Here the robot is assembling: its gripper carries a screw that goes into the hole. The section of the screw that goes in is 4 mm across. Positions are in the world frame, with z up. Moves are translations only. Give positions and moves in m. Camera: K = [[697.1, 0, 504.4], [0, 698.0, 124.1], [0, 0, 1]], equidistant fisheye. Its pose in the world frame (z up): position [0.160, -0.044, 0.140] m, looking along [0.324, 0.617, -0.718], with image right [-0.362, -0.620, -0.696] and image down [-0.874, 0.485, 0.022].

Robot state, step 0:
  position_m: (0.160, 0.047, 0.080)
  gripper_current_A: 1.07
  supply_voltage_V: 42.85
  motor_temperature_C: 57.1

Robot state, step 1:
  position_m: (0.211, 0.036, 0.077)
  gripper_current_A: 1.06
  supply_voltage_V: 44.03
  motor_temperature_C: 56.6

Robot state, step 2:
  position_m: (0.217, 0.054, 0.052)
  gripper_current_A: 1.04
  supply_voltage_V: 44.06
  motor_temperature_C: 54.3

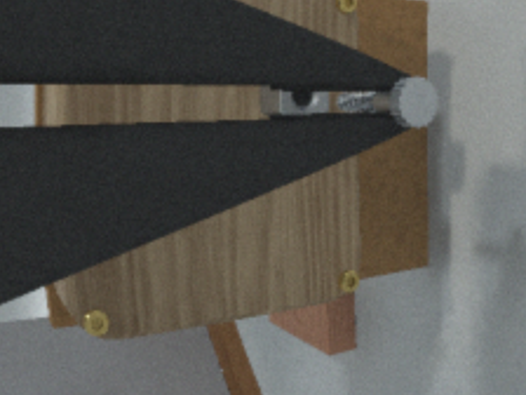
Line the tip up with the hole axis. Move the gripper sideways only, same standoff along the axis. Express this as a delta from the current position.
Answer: (0.001, -0.001, 0.004)

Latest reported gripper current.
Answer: 1.04 A

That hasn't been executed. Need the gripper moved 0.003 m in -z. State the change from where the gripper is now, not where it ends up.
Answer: (0.000, 0.000, -0.003)
